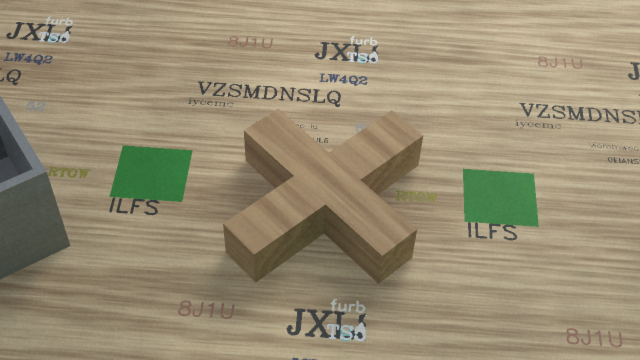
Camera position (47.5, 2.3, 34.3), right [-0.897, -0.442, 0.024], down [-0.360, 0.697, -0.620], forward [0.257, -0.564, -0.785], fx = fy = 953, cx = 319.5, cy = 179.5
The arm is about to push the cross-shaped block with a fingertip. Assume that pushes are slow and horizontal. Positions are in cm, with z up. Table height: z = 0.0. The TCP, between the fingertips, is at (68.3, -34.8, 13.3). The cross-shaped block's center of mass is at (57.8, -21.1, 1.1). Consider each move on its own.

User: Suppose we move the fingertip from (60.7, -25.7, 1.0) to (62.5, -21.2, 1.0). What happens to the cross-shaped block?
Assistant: It slides, and turns counterclockwise by about 35° (seen from above).

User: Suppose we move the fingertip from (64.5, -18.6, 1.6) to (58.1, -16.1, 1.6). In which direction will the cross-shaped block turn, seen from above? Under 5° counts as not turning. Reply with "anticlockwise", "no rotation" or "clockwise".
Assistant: anticlockwise

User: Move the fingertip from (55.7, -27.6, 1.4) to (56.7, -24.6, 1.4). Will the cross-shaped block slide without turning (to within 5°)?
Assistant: Yes.
